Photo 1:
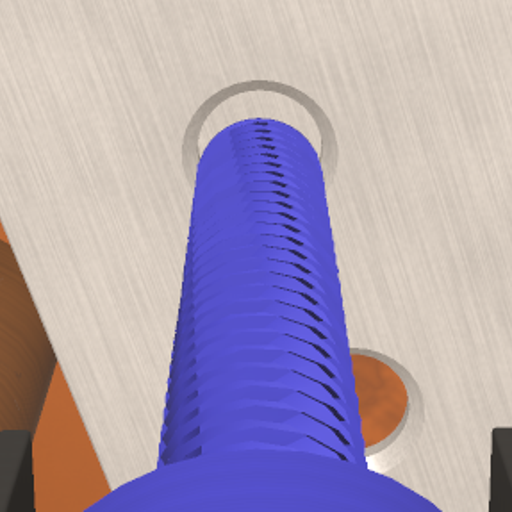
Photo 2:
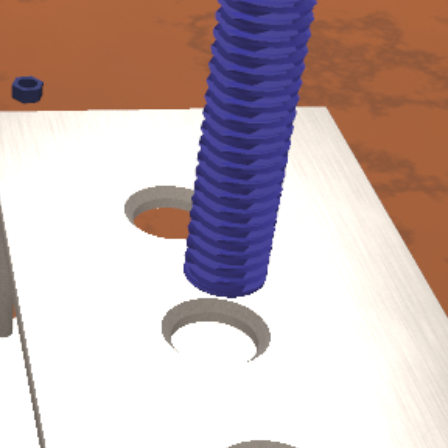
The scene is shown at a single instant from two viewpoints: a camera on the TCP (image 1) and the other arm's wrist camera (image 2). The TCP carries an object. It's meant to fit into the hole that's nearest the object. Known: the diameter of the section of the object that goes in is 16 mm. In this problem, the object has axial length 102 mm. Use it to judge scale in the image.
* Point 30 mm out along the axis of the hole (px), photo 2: x=236, y=194
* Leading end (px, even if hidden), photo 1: x=259, y=176
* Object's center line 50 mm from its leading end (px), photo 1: x=261, y=375
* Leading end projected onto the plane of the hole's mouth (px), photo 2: x=216, y=325
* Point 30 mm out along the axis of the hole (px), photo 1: x=259, y=249
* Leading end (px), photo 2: x=224, y=275

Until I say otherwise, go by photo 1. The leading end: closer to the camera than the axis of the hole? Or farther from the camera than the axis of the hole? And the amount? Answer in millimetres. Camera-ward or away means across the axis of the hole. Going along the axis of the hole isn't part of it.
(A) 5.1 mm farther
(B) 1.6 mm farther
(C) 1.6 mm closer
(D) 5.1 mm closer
C

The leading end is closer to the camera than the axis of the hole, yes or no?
Yes

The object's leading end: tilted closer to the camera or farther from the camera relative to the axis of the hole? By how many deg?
Farther, 1 degree

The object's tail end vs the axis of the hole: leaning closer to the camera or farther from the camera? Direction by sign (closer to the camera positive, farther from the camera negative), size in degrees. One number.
1
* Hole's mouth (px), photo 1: x=259, y=155
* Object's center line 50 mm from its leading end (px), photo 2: x=264, y=17
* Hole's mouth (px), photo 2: x=215, y=330
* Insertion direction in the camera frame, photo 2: [-0.08, 0.77, 0.63]
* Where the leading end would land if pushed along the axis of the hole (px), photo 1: x=259, y=143
